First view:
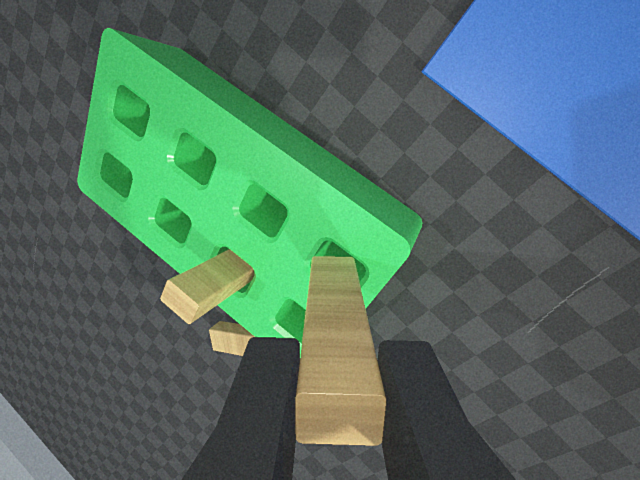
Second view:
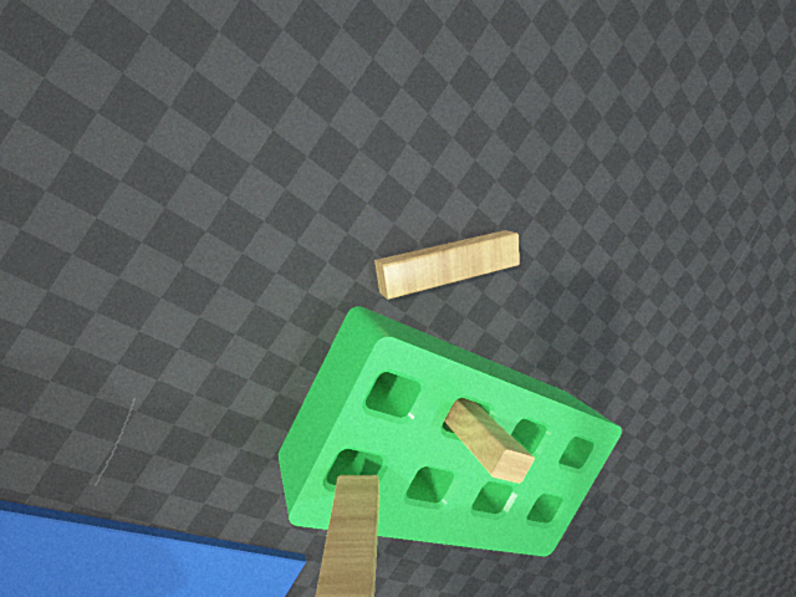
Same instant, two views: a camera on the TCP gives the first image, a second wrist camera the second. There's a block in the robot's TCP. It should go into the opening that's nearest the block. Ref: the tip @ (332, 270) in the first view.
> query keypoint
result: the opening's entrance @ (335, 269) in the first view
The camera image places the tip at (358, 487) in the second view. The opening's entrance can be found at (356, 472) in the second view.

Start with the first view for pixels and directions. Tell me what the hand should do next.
Tilt the block's rear end 22° left, pivoting on its tip. Twist it 30° clockwise, as seen from its rear end. Shift the block 1.8 mm toward the bottom of the picture. Then guide it straight in.
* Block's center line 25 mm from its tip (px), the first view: (334, 307)
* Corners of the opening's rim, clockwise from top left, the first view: (324, 238), (368, 270), (345, 300), (304, 268)
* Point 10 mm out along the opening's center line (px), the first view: (324, 280)
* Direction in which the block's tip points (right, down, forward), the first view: [0.02, -0.30, 0.95]
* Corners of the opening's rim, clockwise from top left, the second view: (342, 449), (387, 459), (369, 494), (324, 486)
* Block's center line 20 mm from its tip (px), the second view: (352, 537)
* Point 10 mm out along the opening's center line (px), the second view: (365, 492)
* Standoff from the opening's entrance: 5.3 mm
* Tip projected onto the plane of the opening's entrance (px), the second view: (354, 477)
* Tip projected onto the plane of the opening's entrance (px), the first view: (337, 265)
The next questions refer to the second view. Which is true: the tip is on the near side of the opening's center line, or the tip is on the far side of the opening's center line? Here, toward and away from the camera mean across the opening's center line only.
Far side
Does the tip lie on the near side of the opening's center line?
No
